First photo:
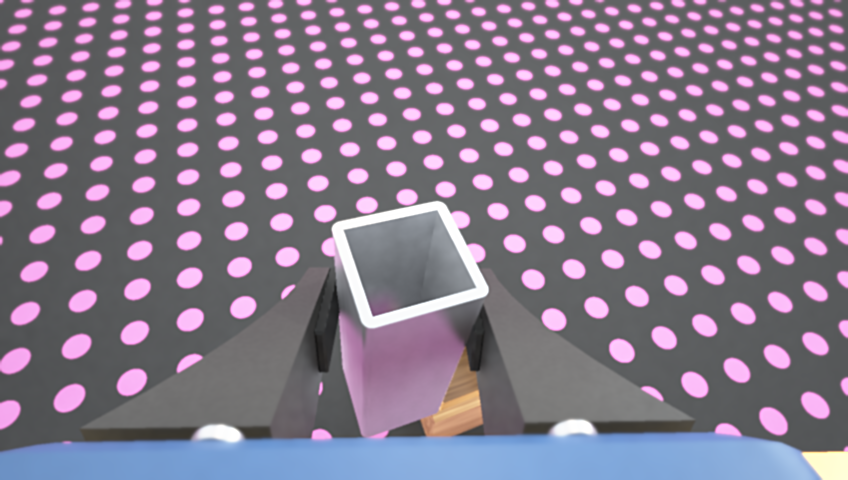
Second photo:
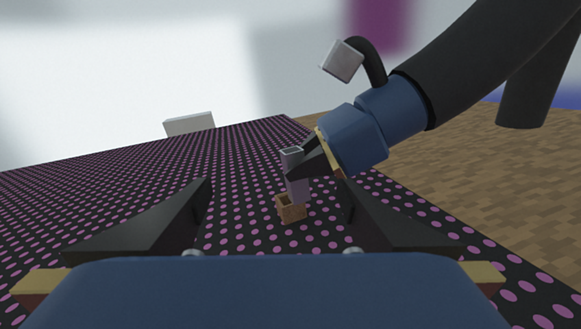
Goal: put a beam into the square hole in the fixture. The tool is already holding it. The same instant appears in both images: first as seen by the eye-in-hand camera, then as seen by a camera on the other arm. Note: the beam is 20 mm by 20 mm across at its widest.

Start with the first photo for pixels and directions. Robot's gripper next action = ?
Swing the beam's top 3 degrees left, pivoting on its leading end. Shift the beam 18 mm right and 16 mm away from the camera. Then guide it straight in.
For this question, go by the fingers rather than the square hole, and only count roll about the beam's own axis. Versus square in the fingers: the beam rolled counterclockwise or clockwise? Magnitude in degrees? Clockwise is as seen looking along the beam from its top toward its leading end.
19 degrees counterclockwise
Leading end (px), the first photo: [390, 386]
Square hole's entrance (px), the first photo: [463, 355]
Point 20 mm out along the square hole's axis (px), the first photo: [471, 325]
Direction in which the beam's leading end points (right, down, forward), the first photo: [-0.11, 0.61, 0.78]
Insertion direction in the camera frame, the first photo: [-0.05, 0.60, 0.80]
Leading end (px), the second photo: [299, 198]
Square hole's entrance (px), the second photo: [289, 197]
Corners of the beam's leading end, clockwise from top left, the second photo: [287, 197], [304, 191], [311, 199], [294, 205]
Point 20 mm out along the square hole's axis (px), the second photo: [286, 183]
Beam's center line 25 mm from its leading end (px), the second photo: [295, 178]
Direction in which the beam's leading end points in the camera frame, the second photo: [0.17, 0.92, 0.36]
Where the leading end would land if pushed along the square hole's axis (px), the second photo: [300, 207]
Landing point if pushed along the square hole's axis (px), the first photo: [390, 400]
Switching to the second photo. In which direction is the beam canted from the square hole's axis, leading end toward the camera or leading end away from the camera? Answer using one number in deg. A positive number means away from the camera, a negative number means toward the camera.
-4
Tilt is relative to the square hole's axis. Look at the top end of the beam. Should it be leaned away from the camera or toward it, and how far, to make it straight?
Toward the camera, 4 degrees
